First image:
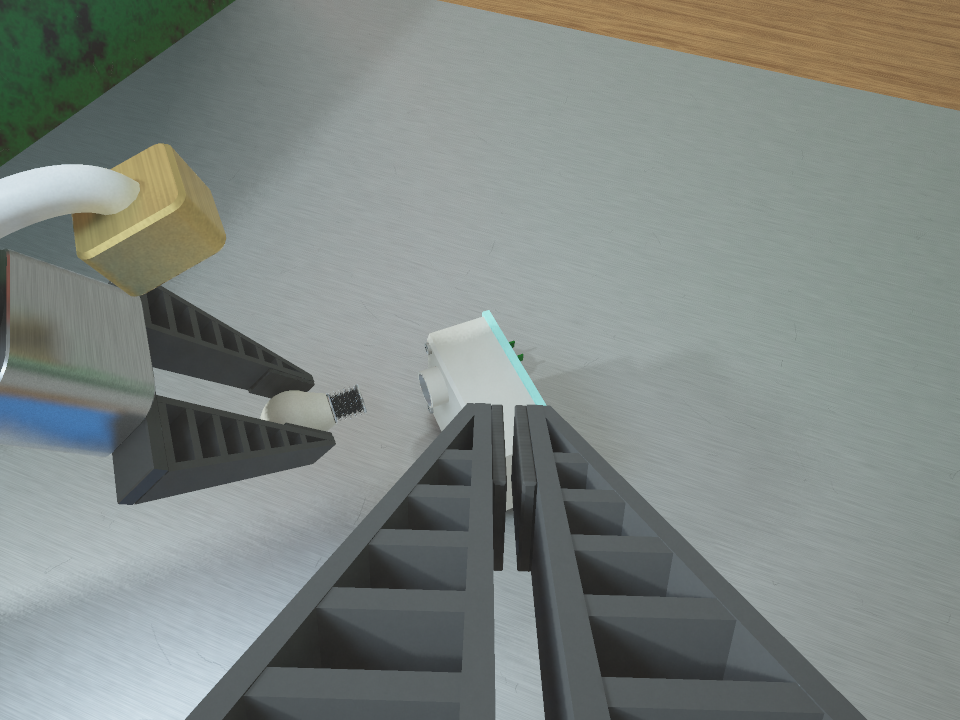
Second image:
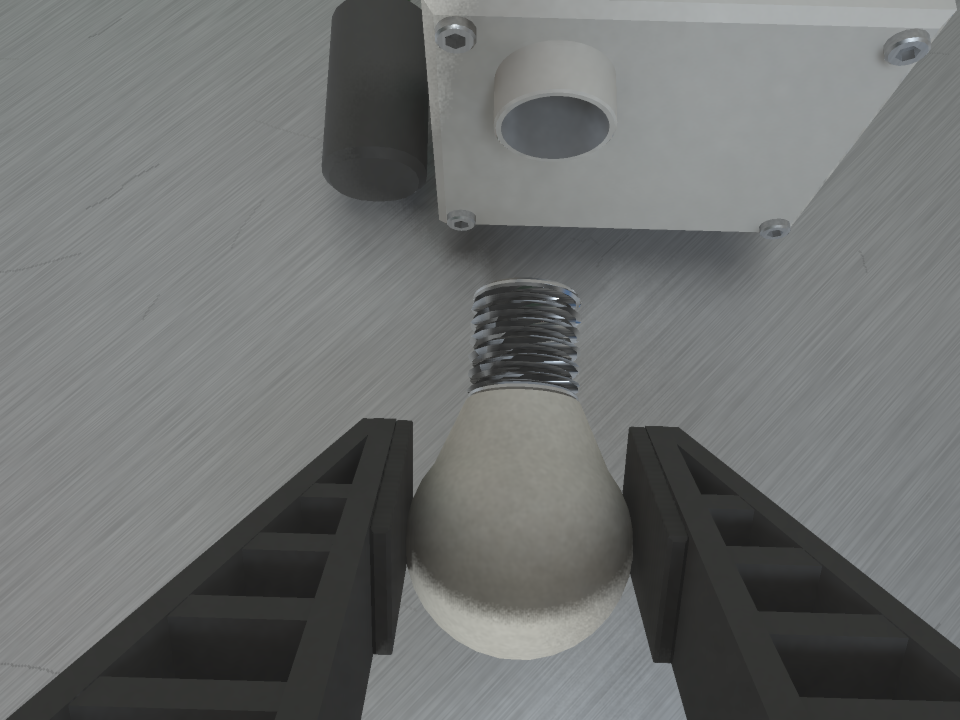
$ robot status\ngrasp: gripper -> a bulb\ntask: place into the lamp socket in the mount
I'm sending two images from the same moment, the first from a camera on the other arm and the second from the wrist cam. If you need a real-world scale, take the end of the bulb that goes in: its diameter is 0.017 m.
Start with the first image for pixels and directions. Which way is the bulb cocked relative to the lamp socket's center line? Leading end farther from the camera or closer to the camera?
Closer
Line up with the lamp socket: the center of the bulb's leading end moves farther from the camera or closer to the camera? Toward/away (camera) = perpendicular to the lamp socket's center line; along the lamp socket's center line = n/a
Farther
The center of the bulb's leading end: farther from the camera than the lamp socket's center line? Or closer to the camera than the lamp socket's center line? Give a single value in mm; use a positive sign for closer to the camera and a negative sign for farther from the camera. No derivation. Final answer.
2
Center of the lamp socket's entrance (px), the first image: (424, 390)
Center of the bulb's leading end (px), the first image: (362, 398)
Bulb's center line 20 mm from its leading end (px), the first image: (324, 410)
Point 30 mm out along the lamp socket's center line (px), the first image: (372, 408)
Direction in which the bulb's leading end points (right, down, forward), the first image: [0.92, -0.31, 0.25]
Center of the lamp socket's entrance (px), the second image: (554, 129)
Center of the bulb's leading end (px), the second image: (526, 297)
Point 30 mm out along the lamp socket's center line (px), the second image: (555, 290)
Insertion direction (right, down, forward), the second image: [0.03, -0.95, 0.32]
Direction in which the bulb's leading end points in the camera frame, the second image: [0.05, -0.95, 0.30]
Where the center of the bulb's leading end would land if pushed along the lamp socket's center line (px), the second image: (528, 111)
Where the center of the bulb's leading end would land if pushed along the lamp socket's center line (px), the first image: (421, 378)
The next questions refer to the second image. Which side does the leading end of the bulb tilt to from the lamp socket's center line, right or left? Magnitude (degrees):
1° right
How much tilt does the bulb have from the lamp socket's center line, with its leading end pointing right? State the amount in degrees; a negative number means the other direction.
1
